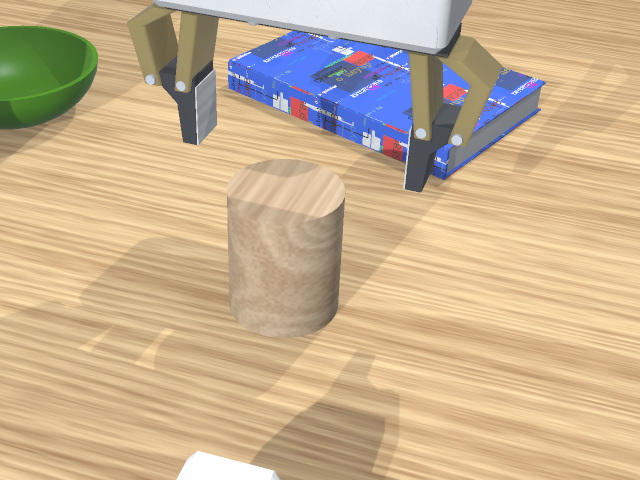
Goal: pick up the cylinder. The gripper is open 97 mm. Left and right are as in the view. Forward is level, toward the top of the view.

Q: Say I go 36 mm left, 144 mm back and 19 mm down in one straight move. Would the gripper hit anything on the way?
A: No.
